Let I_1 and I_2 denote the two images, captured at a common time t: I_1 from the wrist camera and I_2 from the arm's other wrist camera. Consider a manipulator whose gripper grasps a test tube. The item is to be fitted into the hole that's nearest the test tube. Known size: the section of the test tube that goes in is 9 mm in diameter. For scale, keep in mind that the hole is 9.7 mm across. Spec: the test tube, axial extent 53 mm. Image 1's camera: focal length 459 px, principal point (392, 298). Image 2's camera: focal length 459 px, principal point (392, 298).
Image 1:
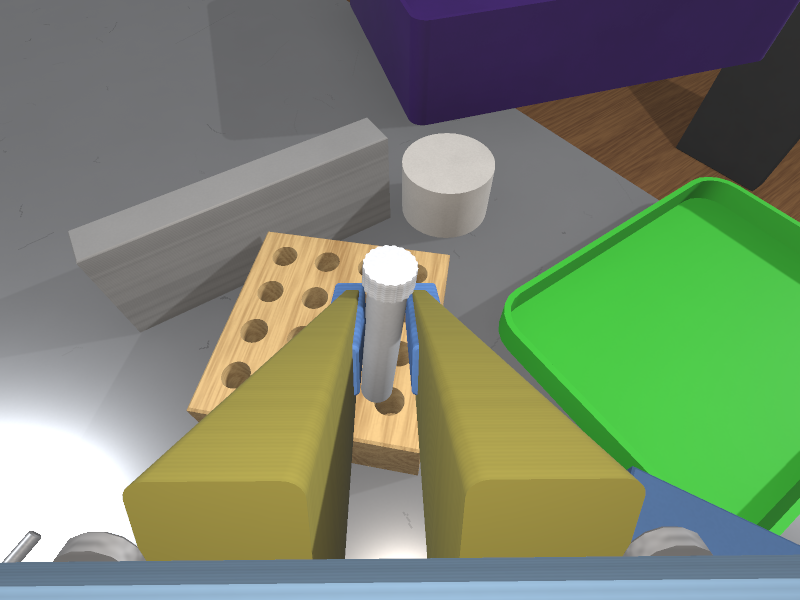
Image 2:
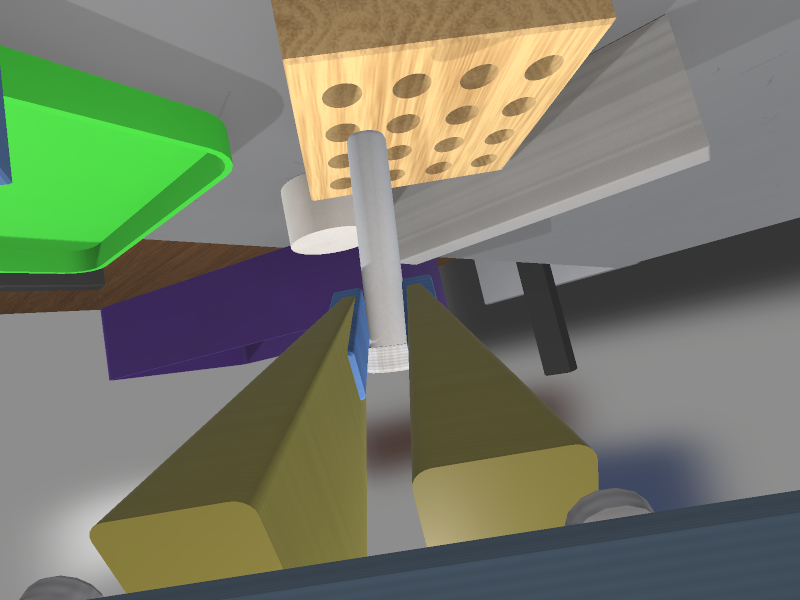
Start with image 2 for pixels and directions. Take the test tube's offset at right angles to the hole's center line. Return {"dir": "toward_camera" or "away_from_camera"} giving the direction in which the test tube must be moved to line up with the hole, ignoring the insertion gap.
{"dir": "away_from_camera"}

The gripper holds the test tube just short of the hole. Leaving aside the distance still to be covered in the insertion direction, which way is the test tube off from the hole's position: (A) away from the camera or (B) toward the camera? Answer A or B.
B

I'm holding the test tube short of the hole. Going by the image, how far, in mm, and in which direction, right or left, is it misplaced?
3.3 mm, right

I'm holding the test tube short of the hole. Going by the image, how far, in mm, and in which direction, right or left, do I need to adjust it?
3.3 mm, left

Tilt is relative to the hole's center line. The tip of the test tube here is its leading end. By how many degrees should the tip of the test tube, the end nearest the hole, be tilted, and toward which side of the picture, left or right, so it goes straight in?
5° to the left

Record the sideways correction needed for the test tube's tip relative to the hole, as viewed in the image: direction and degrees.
Left, 5°

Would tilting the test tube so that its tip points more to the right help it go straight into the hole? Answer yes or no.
no

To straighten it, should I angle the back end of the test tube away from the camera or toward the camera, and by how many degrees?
Toward the camera, 5 degrees

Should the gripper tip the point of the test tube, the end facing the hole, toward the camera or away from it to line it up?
Away from it
